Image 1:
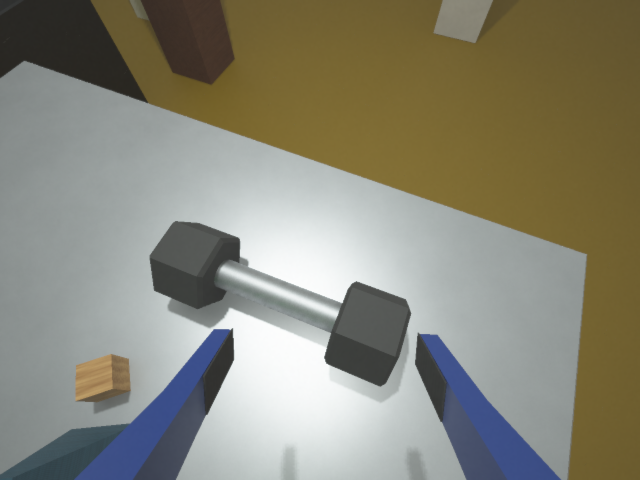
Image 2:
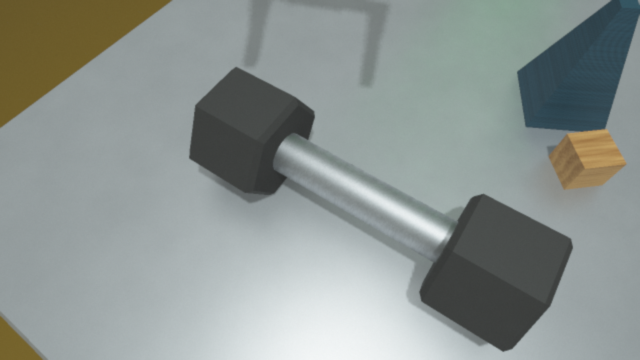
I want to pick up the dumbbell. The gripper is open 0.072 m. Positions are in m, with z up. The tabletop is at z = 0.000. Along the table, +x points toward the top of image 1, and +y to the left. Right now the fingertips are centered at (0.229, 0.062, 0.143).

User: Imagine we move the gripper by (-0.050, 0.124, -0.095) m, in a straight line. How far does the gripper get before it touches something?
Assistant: About 0.140 m
